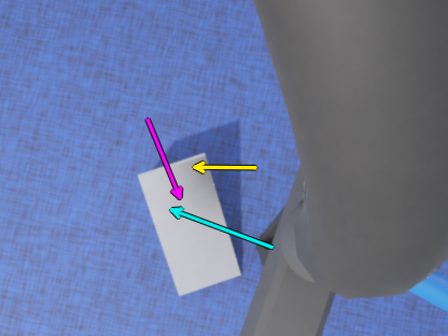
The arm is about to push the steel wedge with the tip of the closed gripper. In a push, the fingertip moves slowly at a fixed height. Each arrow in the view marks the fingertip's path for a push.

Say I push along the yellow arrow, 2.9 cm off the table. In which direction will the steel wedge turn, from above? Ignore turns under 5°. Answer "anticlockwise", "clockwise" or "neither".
anticlockwise

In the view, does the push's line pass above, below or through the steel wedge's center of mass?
Above it

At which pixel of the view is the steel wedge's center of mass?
(185, 210)

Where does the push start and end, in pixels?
From (255, 167) to (194, 167)
